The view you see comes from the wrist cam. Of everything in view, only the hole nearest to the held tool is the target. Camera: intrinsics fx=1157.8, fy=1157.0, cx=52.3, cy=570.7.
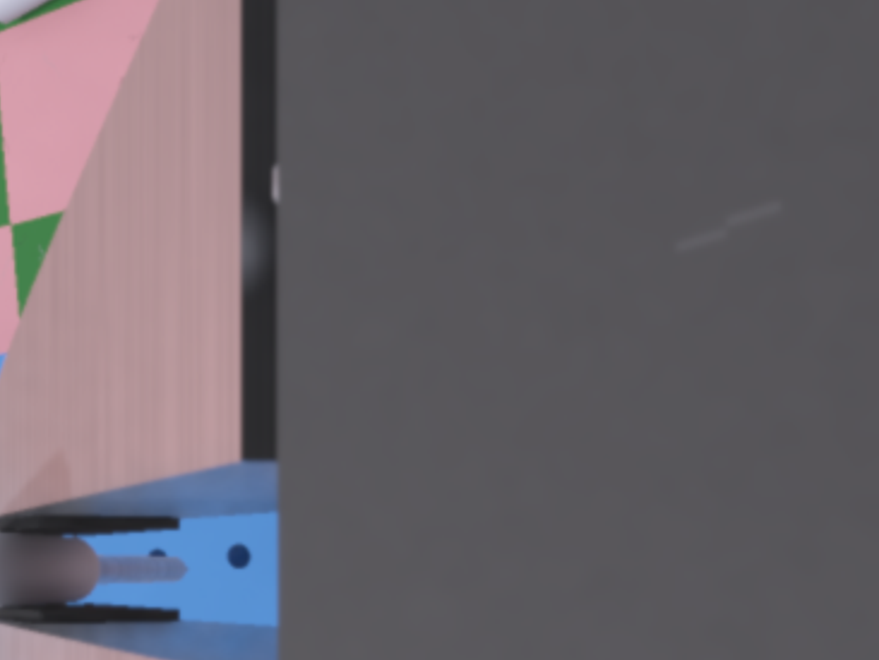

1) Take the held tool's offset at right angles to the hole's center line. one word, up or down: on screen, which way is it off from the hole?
down
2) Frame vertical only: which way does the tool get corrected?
Toward the top
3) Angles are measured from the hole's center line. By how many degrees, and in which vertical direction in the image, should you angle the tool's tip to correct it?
3° up
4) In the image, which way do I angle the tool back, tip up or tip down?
Tip up
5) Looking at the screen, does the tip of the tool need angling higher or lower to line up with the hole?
Higher
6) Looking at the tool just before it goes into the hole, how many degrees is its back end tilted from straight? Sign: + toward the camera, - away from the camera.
+7°
